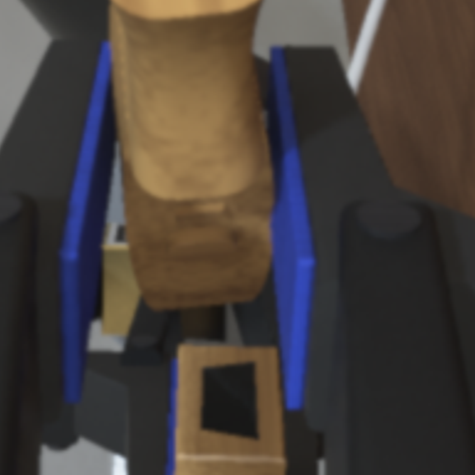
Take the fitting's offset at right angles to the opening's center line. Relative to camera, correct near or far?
Near
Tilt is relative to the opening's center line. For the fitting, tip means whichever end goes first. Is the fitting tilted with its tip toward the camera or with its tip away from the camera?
It's tilted 29° with its tip away from the camera.
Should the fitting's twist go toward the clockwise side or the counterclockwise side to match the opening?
clockwise
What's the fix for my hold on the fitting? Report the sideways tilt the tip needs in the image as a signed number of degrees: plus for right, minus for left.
-2°
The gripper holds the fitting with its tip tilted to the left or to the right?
The tip is tilted to the right.
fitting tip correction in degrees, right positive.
-2
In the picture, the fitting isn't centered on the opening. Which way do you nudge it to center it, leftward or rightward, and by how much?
Rightward, 4.4 mm
